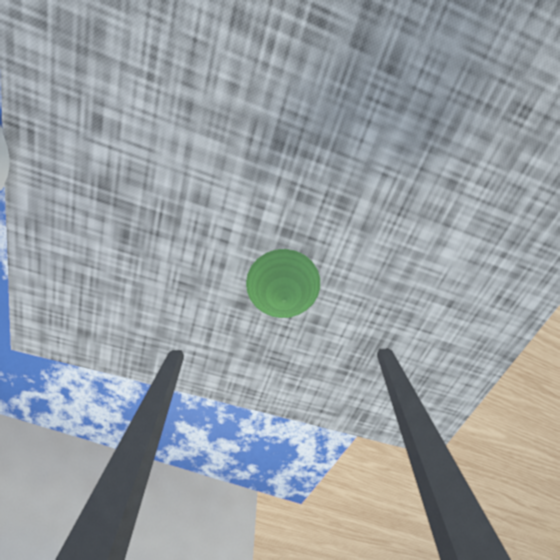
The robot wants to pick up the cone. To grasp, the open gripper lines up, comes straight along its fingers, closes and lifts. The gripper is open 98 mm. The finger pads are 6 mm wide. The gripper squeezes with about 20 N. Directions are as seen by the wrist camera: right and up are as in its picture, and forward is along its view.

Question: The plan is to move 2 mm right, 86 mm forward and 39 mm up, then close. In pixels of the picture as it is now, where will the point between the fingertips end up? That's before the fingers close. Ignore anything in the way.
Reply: (282, 276)

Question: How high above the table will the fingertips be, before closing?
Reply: 30 mm

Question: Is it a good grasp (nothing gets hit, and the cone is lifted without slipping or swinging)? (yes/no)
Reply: no
